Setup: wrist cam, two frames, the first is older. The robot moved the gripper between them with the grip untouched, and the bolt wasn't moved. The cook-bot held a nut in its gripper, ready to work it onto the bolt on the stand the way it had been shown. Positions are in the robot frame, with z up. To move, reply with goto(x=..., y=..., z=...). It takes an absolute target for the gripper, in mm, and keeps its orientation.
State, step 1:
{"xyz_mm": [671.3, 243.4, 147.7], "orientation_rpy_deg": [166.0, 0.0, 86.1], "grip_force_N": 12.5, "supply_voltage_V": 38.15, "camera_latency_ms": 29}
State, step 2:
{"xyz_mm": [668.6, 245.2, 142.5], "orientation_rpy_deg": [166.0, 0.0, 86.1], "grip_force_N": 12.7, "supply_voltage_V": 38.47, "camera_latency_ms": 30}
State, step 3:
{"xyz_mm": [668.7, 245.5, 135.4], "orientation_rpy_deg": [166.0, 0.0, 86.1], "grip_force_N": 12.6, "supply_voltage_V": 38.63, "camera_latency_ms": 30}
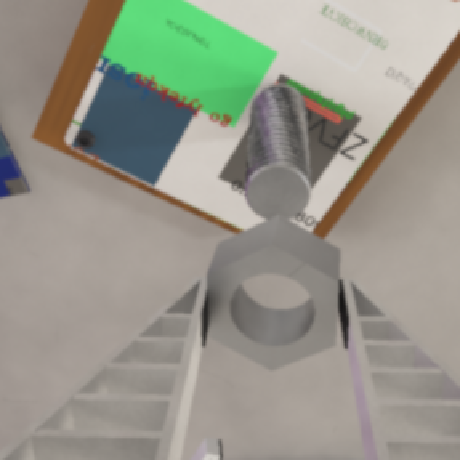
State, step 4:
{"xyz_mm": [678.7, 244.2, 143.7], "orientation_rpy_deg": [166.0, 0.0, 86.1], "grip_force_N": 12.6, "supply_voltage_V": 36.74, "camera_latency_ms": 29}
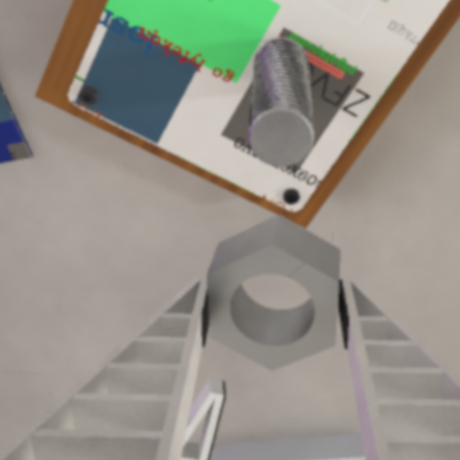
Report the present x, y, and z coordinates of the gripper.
[678.7, 244.2, 143.7]
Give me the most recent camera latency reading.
29 ms
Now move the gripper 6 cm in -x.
goto(x=618.7, y=244.2, z=143.7)
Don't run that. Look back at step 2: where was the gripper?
[668.6, 245.2, 142.5]
